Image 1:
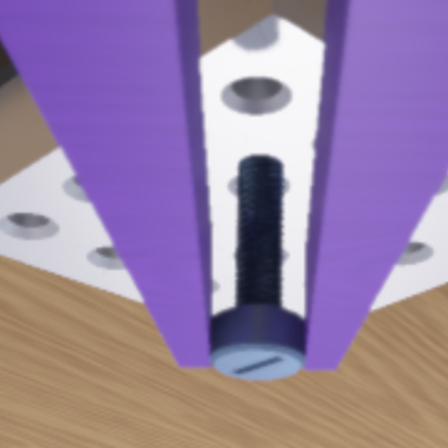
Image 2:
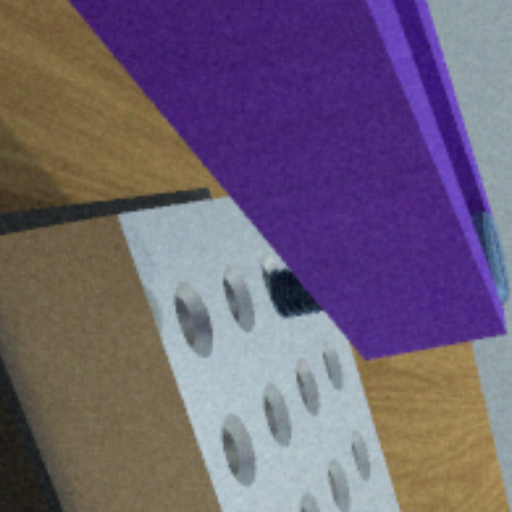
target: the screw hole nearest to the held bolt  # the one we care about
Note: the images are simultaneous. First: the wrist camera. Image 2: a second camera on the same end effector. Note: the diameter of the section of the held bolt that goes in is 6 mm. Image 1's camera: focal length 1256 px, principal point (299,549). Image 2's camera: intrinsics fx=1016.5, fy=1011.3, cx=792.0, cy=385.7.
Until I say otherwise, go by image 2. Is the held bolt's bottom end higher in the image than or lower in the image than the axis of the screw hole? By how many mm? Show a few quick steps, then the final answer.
Tip at (277,294), screw hole at (194,319)
Gap along the axis ≈ 9.7 mm
Pushed straight in, it lands at (190,311)
Its miss has a component of 8.6 px toward the top of the picture
Scale that way ≈ 8.77 px/mm
Offset = 8.6 / 8.77 = 1.0 mm
Answer: 1.0 mm higher
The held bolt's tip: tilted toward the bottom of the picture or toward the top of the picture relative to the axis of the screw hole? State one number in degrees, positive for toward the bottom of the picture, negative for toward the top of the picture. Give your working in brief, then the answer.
Tip at (277,294)
20 mm back along its center line: (451,265)
If it were straight, that would be at (451,260)
The difference has a component of 4.8 px toward the bottom of the picture
At about 8.46 px/mm, that's 4.8 / 8.46 = 0.6 mm
Its back end leans asin(0.6 / 20) = 2° that way, so its tip points toward the top of the picture
Answer: -2
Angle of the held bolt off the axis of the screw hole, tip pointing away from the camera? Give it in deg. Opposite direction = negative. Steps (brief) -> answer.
Tip at (277,294)
20 mm back along its center line: (451,265)
If it were straight, that would be at (451,260)
The difference has a component of 0.5 px nearer to the camera
At about 1.2 px/mm, that's 0.5 / 1.2 = 0.4 mm
Its back end leans asin(0.4 / 20) = 1° that way, so its tip points further from the camera
Answer: 1
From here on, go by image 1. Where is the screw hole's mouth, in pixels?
(256,96)
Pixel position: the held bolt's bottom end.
(261,164)
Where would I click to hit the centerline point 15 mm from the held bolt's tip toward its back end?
(259,280)
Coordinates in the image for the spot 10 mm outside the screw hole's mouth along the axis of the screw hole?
(258,170)
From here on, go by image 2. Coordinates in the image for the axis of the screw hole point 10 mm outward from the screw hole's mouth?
(284,302)
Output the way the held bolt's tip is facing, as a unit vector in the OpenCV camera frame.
[-0.97, 0.19, -0.14]
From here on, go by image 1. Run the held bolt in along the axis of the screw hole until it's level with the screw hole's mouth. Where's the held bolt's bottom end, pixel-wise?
(259,91)
